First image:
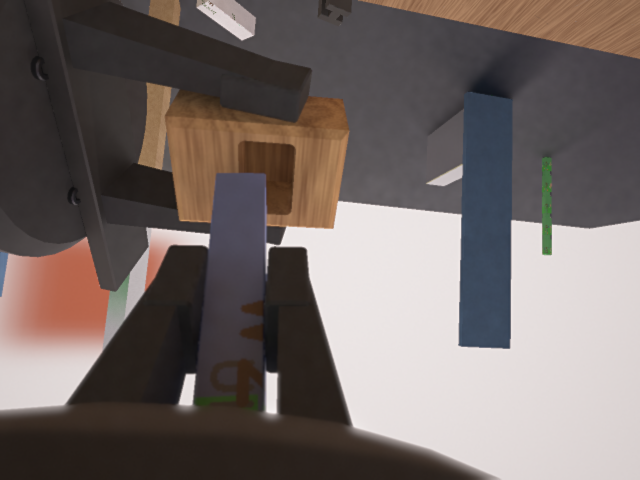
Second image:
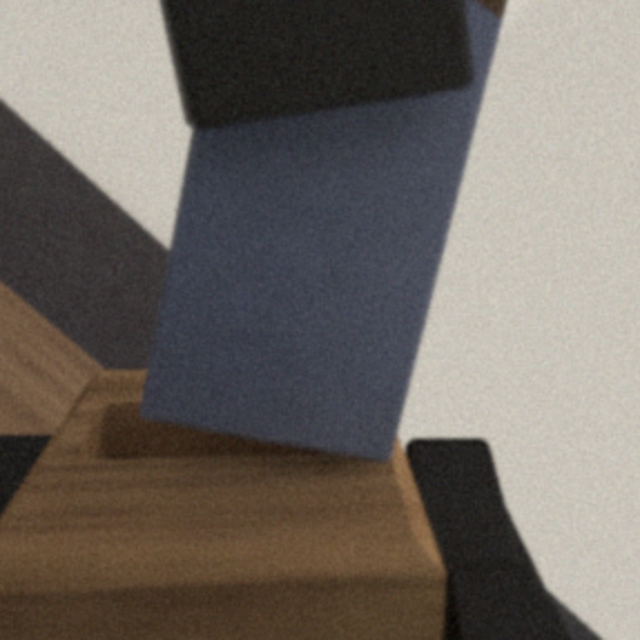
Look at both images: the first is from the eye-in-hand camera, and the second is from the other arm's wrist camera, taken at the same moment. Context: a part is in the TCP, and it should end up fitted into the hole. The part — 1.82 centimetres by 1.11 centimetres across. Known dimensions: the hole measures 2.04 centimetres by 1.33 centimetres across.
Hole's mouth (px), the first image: (266,180)
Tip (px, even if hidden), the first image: (243,198)
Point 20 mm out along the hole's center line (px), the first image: (260,232)
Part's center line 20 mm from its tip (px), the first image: (240,268)
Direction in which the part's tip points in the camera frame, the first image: [-0.07, -0.80, 0.59]
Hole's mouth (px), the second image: (216,427)
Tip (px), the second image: (266,421)
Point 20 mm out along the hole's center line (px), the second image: (206,179)
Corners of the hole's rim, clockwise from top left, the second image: (102,403), (335,399), (345,454), (70,460)
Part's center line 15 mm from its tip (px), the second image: (308,229)
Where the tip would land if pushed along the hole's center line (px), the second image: (266,450)
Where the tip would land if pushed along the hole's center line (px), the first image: (244,193)
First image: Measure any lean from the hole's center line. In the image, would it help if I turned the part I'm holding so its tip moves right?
Yes
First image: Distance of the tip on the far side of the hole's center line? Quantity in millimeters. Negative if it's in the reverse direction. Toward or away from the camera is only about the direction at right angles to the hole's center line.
4.7
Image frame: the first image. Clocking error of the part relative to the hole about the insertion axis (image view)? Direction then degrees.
CCW 2 deg
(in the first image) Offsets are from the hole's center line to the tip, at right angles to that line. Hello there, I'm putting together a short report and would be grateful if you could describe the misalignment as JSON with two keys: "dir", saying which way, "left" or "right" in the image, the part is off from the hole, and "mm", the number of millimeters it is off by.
{"dir": "left", "mm": 4.9}
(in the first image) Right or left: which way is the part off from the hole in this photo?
It's off to the left.
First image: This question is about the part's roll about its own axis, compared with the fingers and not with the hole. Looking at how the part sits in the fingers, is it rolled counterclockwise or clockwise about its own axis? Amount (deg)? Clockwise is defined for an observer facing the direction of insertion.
0°
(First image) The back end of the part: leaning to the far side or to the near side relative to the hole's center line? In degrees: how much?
13° to the far side
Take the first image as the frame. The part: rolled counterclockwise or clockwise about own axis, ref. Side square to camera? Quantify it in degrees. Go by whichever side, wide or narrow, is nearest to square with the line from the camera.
5° counterclockwise
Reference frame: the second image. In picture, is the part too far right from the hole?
Yes
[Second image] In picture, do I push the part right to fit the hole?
No
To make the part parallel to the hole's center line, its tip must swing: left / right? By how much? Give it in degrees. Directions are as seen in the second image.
13° right
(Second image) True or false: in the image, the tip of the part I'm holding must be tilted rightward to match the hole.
True
